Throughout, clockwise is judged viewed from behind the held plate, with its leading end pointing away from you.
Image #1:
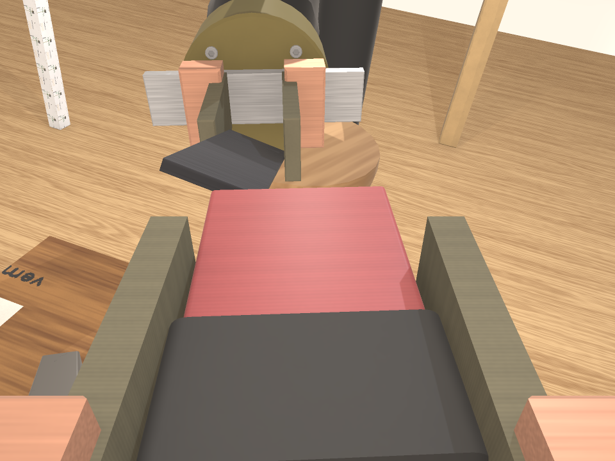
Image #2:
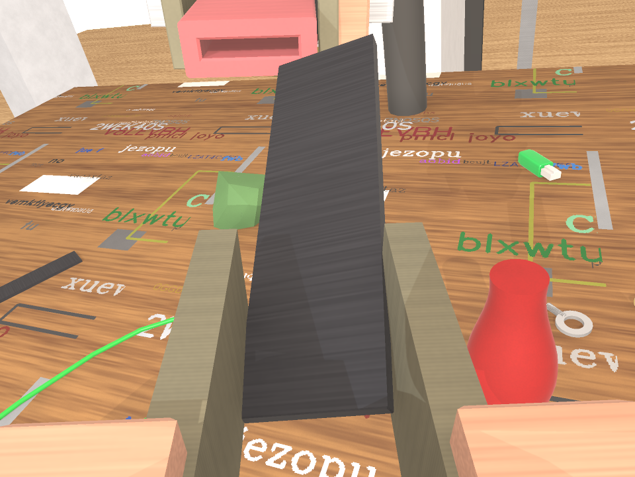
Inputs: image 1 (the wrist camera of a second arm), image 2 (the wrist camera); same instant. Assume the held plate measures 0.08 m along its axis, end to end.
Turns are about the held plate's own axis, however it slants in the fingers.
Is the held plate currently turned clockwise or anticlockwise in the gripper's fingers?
anticlockwise
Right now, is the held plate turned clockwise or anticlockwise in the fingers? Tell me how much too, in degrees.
anticlockwise, 22.5°
